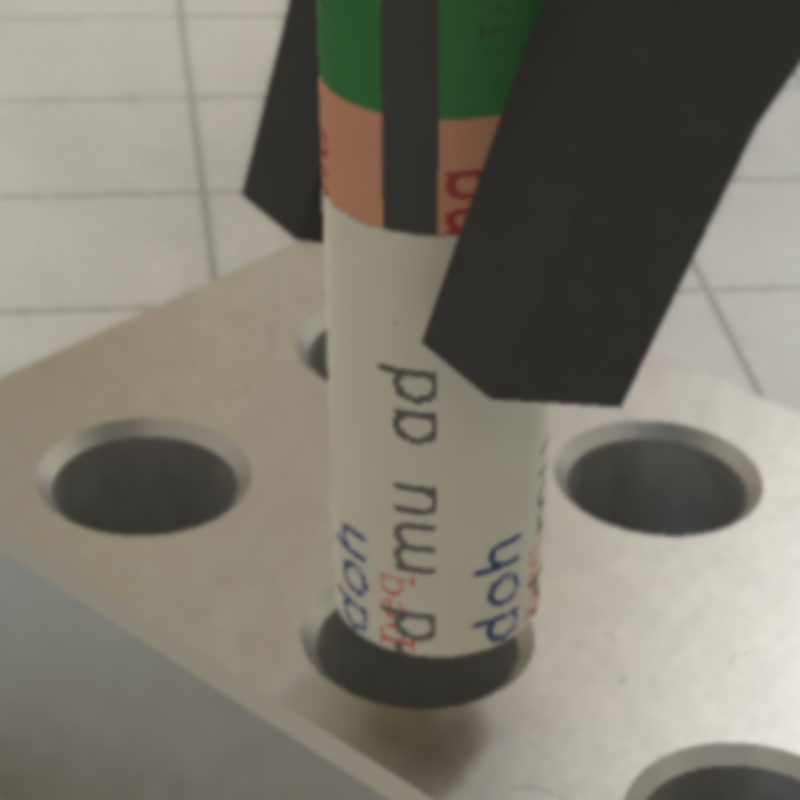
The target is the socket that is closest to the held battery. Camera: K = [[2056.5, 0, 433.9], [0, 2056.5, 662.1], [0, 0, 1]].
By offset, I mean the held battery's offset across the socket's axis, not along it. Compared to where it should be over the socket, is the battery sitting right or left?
right

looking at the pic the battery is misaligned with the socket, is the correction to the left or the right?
to the left

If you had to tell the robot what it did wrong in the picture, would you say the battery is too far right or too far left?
I'd say it's too far right.

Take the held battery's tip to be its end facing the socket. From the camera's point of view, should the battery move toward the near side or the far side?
Toward the far side.

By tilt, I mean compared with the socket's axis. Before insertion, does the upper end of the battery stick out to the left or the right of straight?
left
